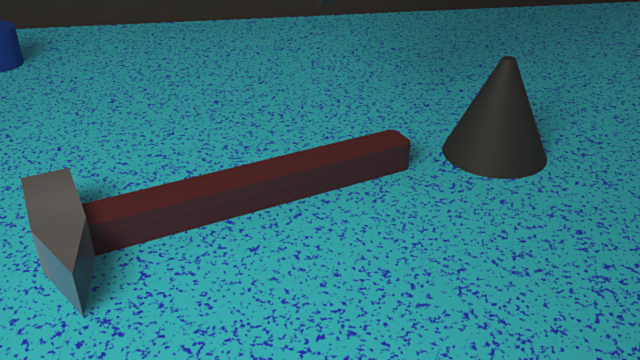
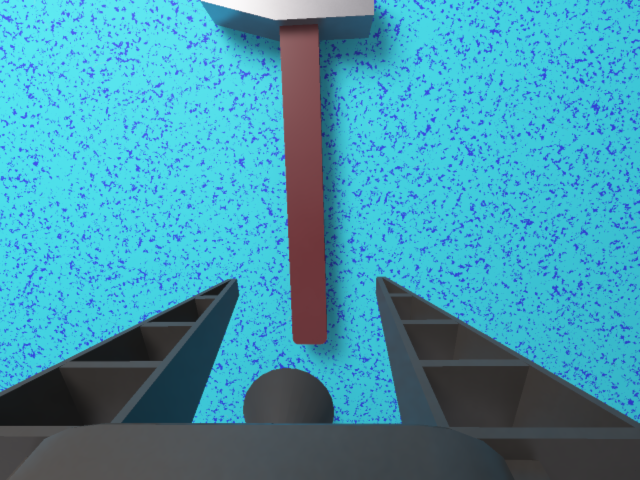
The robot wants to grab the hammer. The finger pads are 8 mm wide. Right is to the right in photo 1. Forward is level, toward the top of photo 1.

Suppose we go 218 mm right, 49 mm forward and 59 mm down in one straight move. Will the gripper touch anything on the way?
No
